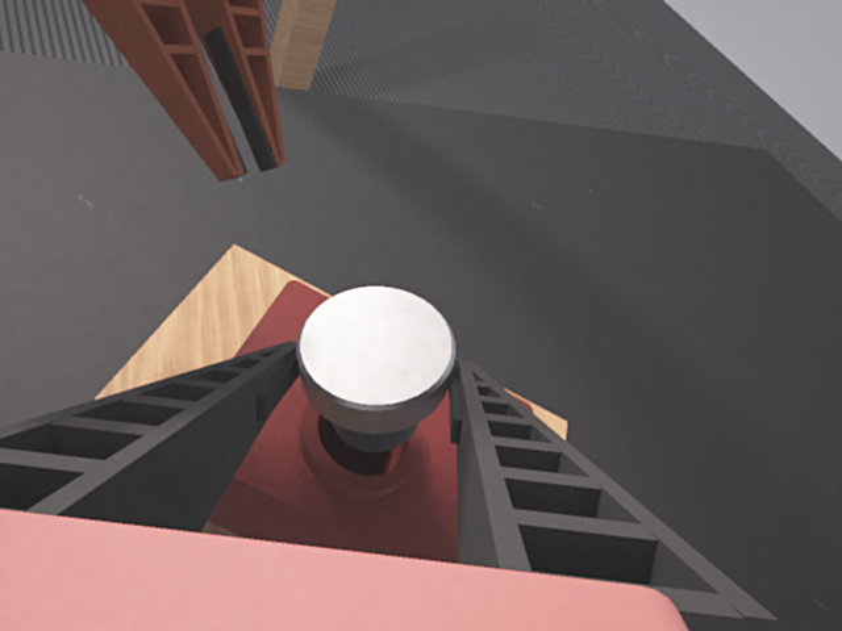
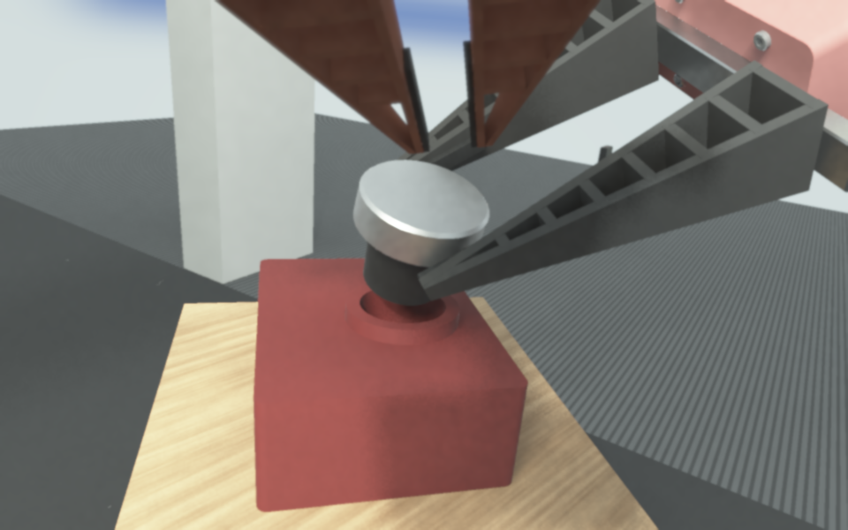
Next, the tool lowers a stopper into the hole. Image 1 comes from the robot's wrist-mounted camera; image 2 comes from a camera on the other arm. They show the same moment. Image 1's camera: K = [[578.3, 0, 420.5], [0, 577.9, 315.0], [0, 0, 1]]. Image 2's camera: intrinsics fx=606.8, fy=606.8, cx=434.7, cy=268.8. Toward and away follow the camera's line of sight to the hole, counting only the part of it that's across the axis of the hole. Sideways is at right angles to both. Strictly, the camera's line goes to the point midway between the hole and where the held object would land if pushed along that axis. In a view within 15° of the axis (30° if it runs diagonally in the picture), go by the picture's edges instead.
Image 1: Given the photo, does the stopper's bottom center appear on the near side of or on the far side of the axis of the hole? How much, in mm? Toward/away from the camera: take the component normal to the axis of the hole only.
Far side, 0.9 mm
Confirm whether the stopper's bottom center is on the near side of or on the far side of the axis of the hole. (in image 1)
Far side
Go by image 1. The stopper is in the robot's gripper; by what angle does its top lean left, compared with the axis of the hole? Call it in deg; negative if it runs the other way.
18
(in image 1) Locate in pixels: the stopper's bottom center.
[375, 412]
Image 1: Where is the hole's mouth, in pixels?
[364, 430]
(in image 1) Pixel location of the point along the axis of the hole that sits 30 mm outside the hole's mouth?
[403, 375]
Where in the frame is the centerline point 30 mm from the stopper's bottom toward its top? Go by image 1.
[376, 346]
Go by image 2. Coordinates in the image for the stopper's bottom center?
[402, 278]
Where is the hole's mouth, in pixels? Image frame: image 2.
[403, 303]
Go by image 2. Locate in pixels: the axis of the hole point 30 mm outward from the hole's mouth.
[409, 214]
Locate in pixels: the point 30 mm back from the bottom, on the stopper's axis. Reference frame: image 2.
[424, 200]
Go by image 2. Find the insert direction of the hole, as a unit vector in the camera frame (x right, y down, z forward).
[-0.09, 0.93, 0.36]
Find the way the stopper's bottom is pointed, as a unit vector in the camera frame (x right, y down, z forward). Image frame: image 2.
[-0.25, 0.75, 0.61]
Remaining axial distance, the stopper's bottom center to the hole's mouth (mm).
9.0 mm
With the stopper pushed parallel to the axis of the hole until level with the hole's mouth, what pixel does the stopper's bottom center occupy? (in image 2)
[400, 304]
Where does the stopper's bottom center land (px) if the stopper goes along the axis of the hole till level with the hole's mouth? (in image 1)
[365, 427]
